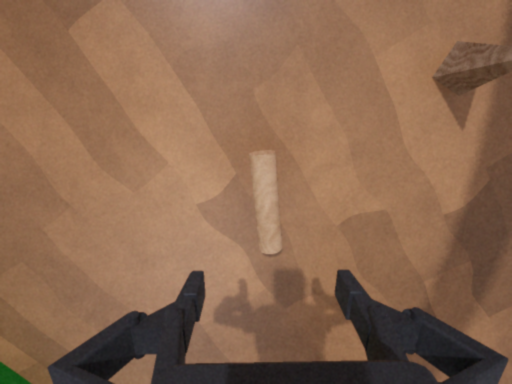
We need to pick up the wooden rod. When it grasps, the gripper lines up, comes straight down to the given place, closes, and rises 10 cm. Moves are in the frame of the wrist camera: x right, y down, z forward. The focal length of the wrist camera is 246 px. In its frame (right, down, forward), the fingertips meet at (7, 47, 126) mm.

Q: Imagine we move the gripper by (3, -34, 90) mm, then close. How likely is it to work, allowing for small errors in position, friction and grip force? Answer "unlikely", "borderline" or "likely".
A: unlikely

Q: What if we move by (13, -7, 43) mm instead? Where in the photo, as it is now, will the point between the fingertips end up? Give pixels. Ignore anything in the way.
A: (285, 249)

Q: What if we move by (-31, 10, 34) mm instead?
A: (219, 279)

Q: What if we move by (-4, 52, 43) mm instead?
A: (261, 334)

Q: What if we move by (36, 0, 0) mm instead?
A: (340, 282)
